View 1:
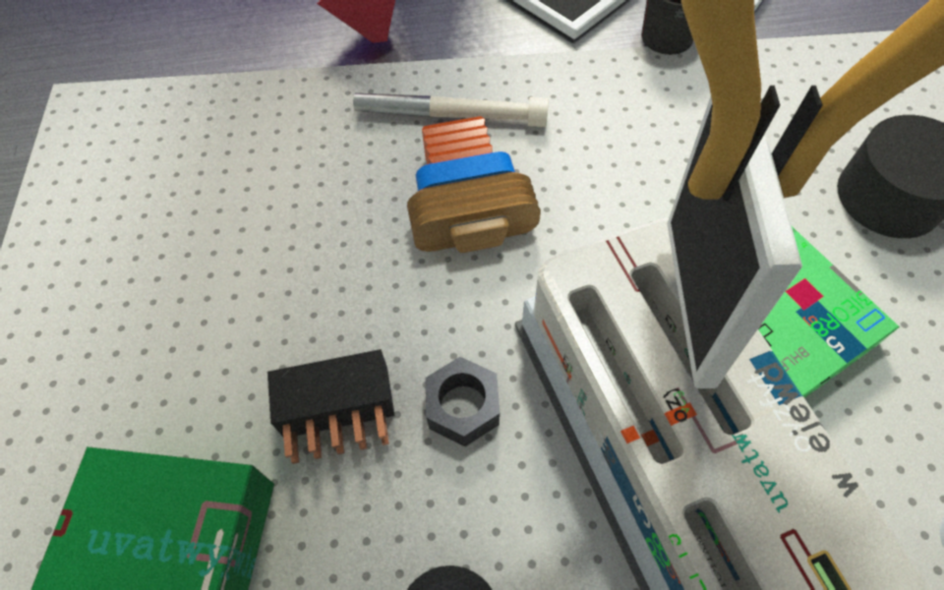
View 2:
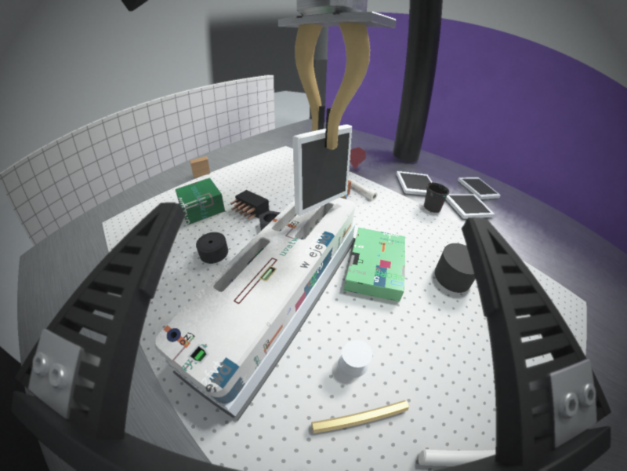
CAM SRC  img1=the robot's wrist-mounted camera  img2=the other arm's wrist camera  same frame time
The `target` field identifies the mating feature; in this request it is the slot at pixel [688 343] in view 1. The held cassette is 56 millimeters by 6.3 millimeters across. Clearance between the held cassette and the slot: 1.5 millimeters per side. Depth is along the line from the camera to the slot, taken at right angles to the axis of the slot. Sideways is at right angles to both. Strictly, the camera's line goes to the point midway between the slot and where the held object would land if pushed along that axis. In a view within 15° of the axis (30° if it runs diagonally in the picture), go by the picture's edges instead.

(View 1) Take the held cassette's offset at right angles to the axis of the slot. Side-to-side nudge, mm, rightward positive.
6 mm
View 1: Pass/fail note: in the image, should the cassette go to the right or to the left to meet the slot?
To the right
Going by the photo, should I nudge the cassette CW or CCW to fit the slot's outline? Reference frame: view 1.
Nudge it 21.5° CCW.
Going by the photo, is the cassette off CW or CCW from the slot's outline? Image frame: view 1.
It's off 21.5° CW.
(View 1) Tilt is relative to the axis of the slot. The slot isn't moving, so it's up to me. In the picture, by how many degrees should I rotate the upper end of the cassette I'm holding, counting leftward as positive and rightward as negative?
-1.7°
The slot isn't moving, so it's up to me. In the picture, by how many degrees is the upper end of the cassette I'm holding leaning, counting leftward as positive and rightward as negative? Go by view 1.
1.7°
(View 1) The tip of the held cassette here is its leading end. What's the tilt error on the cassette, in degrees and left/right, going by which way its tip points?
1.7° right
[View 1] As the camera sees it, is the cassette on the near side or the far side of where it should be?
the far side
